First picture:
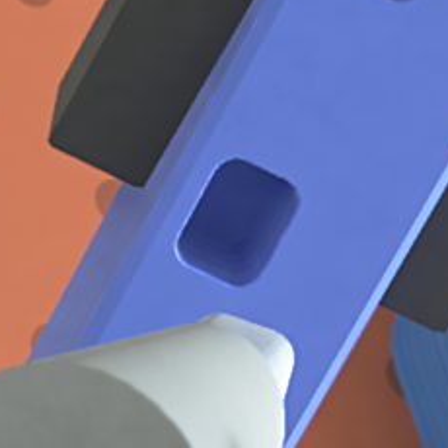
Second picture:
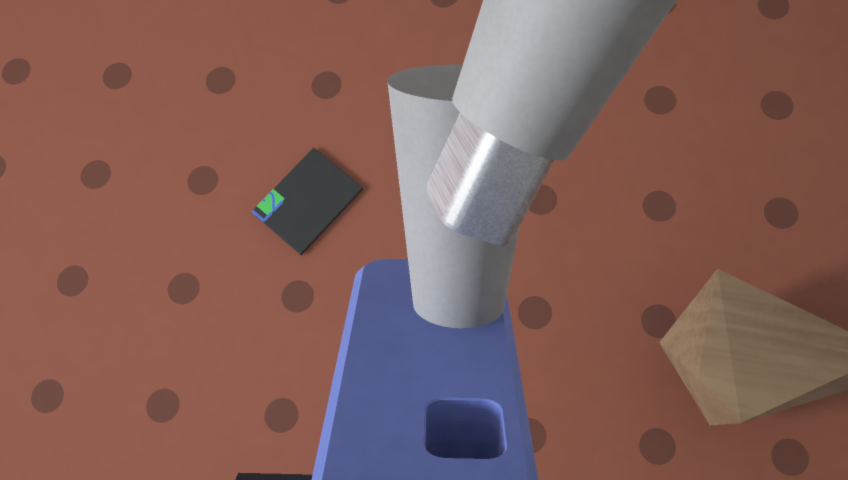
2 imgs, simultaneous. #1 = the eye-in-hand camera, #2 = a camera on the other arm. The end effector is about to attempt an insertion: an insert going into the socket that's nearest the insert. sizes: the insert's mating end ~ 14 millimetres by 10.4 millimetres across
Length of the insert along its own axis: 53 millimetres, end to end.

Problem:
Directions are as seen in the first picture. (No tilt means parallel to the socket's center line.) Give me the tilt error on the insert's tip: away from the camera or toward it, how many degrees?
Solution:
Away from the camera, 16°
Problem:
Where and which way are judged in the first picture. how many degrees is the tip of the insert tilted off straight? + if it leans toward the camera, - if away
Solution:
-16°
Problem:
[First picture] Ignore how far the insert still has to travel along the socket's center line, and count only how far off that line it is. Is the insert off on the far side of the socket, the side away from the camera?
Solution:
Yes
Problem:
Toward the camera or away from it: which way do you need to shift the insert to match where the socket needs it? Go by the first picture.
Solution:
Toward
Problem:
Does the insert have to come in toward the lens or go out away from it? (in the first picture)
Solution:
in
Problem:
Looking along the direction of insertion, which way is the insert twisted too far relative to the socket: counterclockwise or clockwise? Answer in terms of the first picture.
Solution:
counterclockwise
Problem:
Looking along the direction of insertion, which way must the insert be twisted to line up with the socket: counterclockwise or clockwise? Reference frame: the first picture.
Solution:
clockwise
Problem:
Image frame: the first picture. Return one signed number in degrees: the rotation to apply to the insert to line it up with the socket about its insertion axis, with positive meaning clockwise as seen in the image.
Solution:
14
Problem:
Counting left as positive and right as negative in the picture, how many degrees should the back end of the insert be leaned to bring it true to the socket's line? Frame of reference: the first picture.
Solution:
-16°
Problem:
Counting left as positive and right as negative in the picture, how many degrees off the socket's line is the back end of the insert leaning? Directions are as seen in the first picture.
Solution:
16°
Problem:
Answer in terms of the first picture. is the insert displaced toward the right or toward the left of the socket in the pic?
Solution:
toward the left
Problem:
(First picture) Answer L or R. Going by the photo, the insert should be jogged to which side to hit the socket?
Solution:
R
